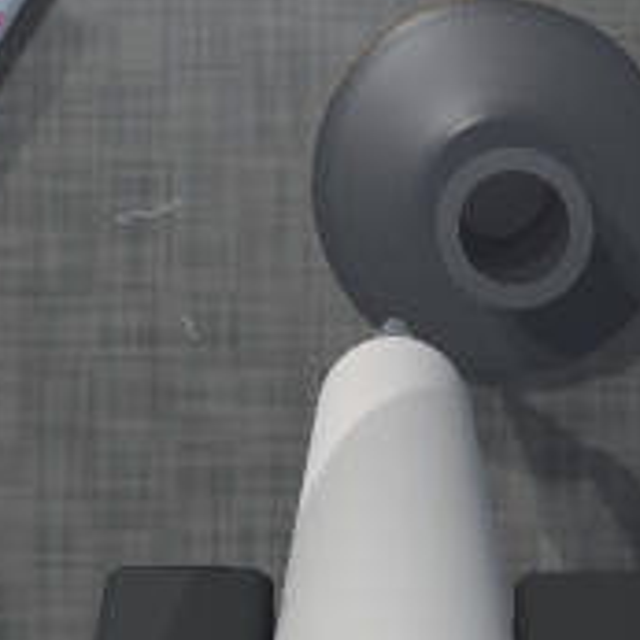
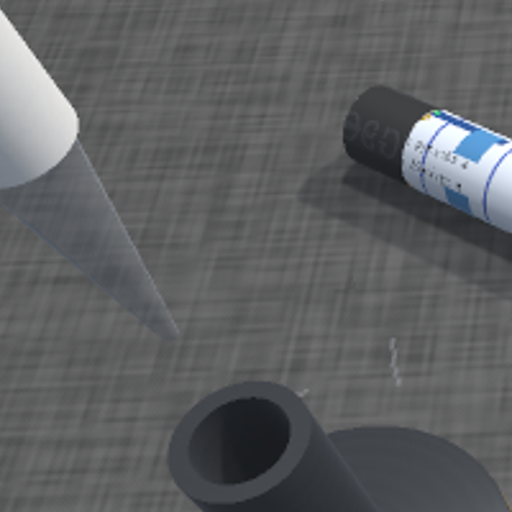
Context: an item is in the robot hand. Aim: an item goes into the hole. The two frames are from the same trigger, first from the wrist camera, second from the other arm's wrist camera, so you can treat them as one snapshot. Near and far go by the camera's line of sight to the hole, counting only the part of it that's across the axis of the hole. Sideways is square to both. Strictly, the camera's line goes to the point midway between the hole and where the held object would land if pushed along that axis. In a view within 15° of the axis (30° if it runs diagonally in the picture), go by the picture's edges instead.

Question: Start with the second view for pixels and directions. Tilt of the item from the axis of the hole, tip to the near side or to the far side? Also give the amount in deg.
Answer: 1 deg to the far side
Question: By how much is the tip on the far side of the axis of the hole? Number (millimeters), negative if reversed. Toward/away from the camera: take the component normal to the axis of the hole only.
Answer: 14.4
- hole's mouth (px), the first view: (514, 227)
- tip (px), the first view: (394, 328)
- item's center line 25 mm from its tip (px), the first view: (394, 394)
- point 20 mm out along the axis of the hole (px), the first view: (528, 263)
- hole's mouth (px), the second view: (239, 440)
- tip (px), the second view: (170, 334)
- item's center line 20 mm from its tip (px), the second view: (77, 221)
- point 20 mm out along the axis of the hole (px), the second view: (154, 336)
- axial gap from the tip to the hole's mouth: 3.9 mm
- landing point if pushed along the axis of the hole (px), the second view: (185, 353)
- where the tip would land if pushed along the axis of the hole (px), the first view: (394, 320)
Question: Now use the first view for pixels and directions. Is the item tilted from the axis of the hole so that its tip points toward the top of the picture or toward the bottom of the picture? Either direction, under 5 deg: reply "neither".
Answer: neither
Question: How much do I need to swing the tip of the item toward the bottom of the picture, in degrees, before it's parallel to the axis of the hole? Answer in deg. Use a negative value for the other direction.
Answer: 0
